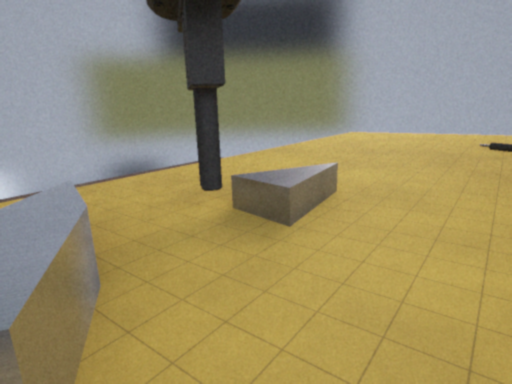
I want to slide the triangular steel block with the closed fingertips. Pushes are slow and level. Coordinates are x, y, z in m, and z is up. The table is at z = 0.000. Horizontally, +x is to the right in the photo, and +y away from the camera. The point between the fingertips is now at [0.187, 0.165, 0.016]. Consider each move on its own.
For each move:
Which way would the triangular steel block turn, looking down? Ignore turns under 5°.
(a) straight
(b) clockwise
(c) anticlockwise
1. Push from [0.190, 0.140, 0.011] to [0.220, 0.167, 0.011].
a
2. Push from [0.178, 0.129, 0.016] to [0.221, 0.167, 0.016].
a
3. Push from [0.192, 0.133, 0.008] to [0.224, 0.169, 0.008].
a
